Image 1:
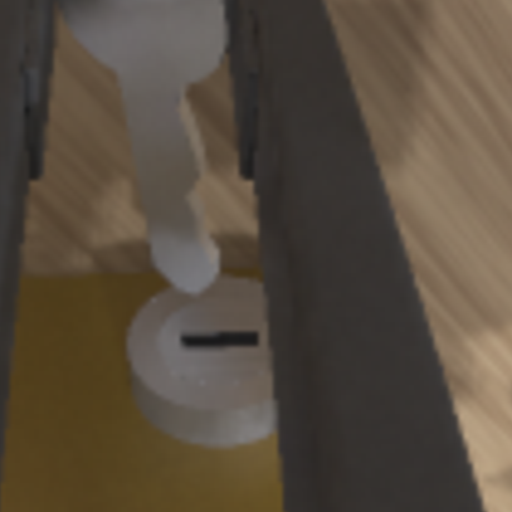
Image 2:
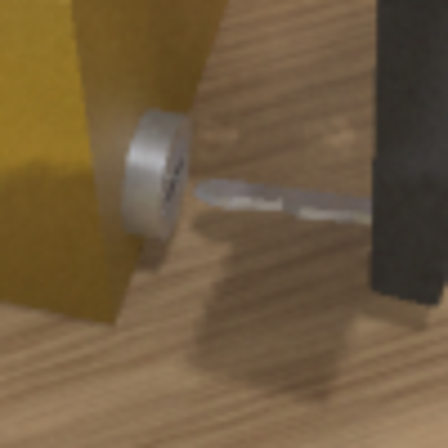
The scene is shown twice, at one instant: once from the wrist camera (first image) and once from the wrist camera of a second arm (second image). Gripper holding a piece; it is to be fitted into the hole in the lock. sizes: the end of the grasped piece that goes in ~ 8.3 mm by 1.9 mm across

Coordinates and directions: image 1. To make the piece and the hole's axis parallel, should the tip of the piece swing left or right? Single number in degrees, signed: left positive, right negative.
+5
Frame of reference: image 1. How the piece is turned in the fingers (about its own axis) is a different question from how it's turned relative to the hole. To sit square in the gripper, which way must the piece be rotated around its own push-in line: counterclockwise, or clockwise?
It must be rotated counterclockwise, by 30 degrees.
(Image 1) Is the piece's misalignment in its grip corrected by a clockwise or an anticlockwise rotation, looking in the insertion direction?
Anticlockwise
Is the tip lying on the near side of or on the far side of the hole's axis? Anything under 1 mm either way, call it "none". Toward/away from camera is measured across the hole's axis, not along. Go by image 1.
far side
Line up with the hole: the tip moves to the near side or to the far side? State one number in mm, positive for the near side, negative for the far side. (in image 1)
+6
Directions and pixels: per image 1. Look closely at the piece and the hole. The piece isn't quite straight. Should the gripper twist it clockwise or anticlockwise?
anticlockwise
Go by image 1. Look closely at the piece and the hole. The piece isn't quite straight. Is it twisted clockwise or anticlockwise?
clockwise
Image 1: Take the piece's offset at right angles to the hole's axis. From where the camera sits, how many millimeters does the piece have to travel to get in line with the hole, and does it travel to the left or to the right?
3 mm, to the right
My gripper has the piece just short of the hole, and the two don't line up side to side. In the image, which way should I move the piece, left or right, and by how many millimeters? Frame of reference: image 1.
Right, 3 mm
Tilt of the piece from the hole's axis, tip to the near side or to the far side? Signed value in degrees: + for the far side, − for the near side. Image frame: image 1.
0
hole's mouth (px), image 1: (219, 340)
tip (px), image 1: (191, 286)
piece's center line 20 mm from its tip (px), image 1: (169, 157)
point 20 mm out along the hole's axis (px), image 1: (216, 213)
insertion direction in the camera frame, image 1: [0.06, 0.84, 0.54]
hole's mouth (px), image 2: (175, 178)
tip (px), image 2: (196, 190)
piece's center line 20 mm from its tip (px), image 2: (307, 204)
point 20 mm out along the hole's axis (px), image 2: (287, 200)
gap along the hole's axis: 3 mm
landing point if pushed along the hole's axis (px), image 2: (181, 187)
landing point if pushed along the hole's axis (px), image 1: (192, 303)
